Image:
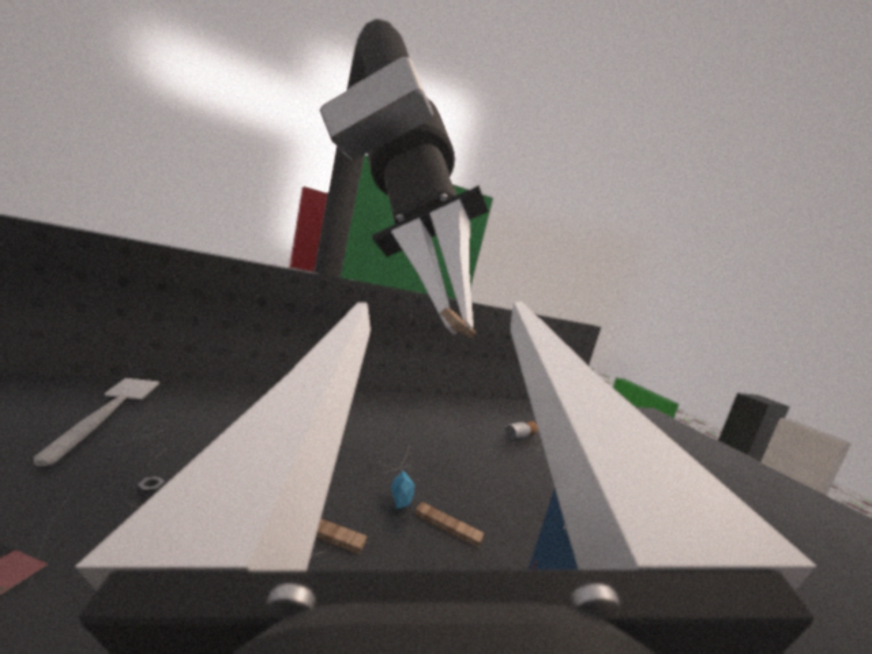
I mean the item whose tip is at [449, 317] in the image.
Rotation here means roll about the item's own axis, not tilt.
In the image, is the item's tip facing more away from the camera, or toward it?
Toward
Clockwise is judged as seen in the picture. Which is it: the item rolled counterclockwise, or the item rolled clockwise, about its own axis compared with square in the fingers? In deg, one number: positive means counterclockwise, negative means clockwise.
23
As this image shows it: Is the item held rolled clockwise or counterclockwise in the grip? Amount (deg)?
Counterclockwise, 23°
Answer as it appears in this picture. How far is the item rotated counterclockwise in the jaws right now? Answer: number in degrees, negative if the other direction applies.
23
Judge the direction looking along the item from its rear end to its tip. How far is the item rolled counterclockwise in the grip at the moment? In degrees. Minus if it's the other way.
-23
